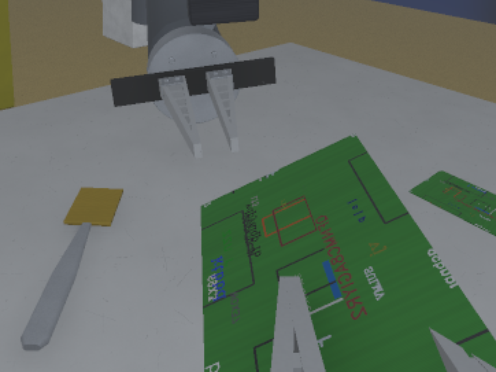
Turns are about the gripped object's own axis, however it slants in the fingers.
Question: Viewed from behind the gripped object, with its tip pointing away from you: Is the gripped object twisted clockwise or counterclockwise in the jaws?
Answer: Counterclockwise
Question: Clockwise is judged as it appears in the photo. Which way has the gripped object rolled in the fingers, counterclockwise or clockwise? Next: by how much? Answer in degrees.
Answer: Counterclockwise, 28°
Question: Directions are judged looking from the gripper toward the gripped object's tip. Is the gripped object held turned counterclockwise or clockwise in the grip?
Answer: Counterclockwise
